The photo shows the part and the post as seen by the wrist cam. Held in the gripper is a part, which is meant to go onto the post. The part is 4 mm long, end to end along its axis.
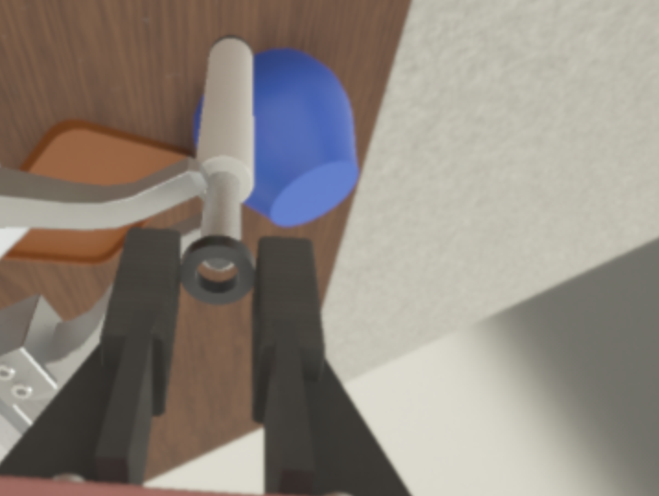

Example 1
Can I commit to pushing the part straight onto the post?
Yes. It's lined up and straight, so guide it straight on.
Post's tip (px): [218, 258]
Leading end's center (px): [218, 264]
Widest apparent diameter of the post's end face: 28 px
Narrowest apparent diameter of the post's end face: 22 px
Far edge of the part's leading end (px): [216, 292]
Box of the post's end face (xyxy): [205, 247, 232, 269]
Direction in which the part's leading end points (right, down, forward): [0.04, -0.57, 0.82]
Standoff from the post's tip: 2.2 mm
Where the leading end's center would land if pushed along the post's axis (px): [218, 257]
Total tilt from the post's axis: 0°
